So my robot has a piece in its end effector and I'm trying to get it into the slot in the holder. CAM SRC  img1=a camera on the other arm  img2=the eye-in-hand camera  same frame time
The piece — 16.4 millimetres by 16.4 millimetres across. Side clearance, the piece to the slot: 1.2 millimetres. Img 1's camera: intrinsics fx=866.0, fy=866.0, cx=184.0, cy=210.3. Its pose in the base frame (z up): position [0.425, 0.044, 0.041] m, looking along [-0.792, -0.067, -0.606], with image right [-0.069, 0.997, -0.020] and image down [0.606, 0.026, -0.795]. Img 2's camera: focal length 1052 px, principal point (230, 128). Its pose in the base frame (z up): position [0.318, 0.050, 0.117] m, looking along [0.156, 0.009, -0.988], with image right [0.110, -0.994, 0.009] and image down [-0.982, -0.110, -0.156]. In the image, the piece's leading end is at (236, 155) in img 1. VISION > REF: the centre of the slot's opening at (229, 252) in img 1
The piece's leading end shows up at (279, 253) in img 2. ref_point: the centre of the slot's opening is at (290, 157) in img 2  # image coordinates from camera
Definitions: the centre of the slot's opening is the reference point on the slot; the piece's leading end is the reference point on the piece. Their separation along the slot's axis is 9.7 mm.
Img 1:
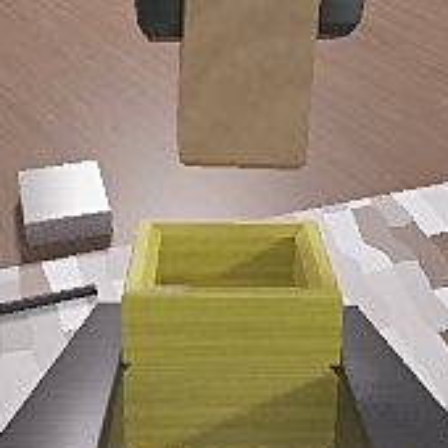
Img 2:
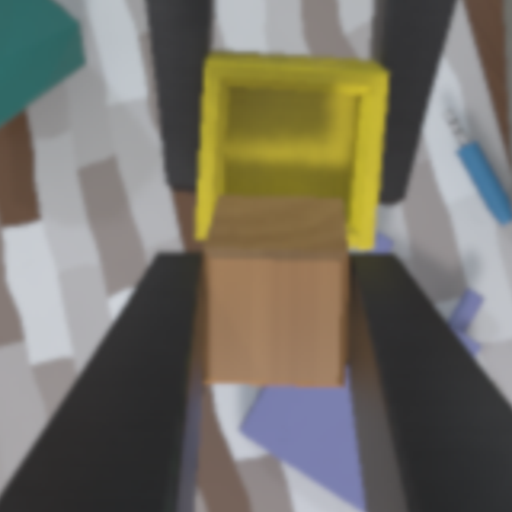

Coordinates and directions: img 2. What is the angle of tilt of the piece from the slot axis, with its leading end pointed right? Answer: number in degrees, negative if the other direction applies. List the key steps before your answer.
Leading end at (279, 253)
20 mm back along its center line: (275, 309)
If it were straight, that would be at (282, 300)
The difference has a component of 7.4 px left
At about 8.62 px/mm, that's 7.4 / 8.62 = 0.9 mm
Its tail end leans asin(0.9 / 20) = 3° that way, so its leading end points right
Answer: 3
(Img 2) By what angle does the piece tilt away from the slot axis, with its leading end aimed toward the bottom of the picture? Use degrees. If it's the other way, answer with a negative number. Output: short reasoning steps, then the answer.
Leading end at (279, 253)
20 mm back along its center line: (275, 309)
If it were straight, that would be at (282, 300)
The difference has a component of 9.4 px toward the bottom of the picture
At about 8.29 px/mm, that's 9.4 / 8.29 = 1.1 mm
Its tail end leans asin(1.1 / 20) = 3° that way, so its leading end points toward the top of the picture
Answer: -3
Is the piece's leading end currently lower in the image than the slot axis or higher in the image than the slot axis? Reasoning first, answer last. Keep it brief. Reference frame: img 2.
Leading end at (279, 253), slot at (290, 157)
Gap along the axis ≈ 9.7 mm
Pushed straight in, it lands at (278, 235)
Its miss has a component of 78.5 px toward the bottom of the picture
Scale that way ≈ 6.84 px/mm
Offset = 78.5 / 6.84 = 11.5 mm
Answer: Lower
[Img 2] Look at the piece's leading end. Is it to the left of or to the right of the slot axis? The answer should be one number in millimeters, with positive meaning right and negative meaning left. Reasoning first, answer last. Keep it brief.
Leading end at (279, 253), slot at (290, 157)
Gap along the axis ≈ 9.7 mm
Pushed straight in, it lands at (278, 235)
Its miss has a component of 12.0 px left
Scale that way ≈ 7.0 px/mm
Offset = 12.0 / 7.0 = 1.7 mm
Answer: -1.7
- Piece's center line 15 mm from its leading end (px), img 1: (243, 45)
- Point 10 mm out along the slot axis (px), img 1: (231, 178)
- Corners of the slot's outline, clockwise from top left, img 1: (160, 225), (295, 227), (311, 283), (152, 281)
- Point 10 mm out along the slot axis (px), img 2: (293, 170)
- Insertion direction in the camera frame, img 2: [0.03, -0.15, 0.99]
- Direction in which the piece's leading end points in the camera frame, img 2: [0.07, -0.21, 0.98]
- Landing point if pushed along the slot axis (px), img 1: (234, 221)
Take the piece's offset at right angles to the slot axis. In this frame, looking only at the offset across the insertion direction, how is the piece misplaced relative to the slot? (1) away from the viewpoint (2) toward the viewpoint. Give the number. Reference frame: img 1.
1
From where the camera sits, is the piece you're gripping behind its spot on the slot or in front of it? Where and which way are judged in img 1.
Behind
